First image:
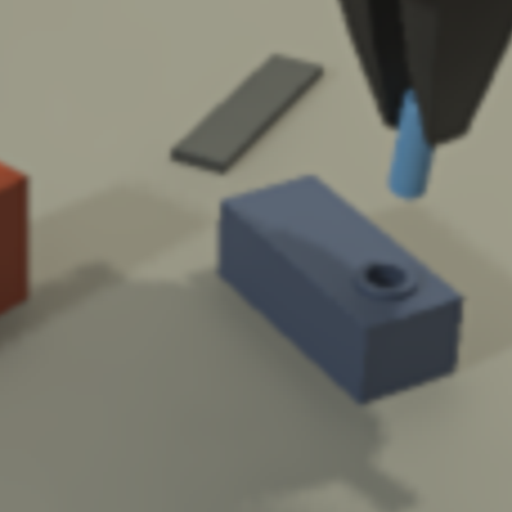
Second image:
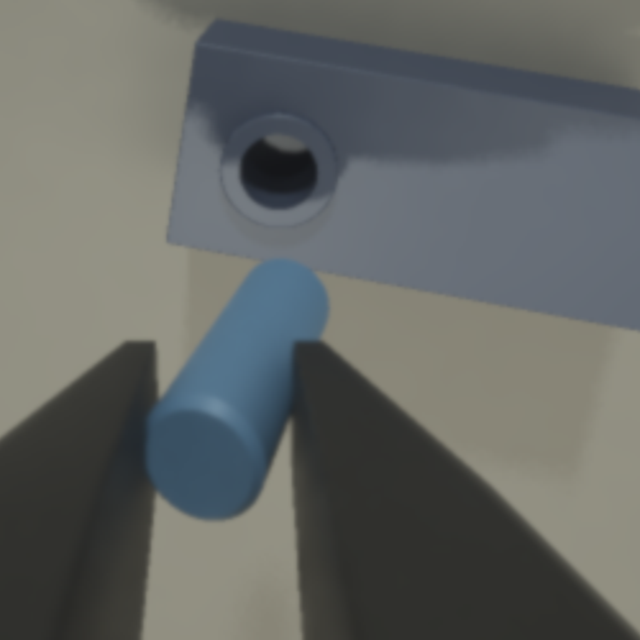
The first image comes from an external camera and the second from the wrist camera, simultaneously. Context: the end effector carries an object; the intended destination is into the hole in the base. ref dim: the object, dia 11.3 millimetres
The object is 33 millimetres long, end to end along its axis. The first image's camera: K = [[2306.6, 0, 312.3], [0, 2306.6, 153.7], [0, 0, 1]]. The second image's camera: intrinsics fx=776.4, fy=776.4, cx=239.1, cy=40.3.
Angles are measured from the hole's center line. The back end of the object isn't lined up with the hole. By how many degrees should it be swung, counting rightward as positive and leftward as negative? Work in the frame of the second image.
+11°
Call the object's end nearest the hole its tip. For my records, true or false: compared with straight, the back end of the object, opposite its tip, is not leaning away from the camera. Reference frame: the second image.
True
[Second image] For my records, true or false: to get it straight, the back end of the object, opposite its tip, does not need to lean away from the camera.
False
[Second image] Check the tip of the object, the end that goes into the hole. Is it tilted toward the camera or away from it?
Away from it
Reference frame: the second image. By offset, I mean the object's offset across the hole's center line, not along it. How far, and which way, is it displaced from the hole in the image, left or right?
3 mm right
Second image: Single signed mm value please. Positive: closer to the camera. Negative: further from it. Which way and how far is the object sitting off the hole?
-7
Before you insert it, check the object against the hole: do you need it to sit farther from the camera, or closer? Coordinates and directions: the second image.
Closer
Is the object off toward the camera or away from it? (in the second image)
away
